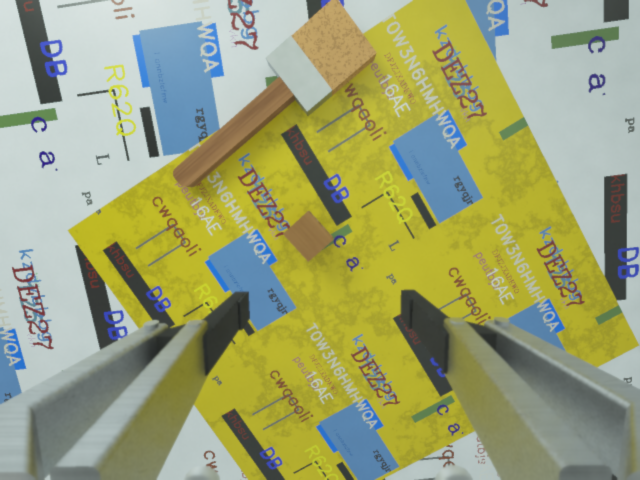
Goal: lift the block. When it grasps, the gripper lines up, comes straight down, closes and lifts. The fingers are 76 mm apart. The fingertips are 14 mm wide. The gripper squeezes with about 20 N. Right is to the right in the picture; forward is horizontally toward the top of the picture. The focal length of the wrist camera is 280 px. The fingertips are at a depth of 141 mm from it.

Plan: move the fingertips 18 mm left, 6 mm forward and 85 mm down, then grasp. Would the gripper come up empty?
Yes.

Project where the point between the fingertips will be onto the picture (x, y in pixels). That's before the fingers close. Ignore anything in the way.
[301, 258]

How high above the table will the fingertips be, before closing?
31 mm

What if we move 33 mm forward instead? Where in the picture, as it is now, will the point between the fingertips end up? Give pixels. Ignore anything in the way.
[324, 238]
